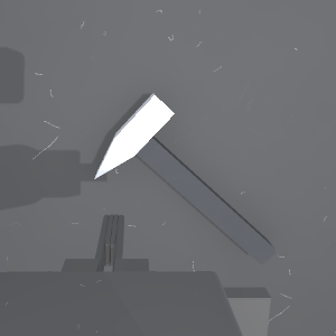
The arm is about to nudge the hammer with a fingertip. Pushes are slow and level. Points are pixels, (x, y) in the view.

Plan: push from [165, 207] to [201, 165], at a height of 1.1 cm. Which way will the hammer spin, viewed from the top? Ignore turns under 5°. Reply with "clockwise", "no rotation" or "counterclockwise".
counterclockwise
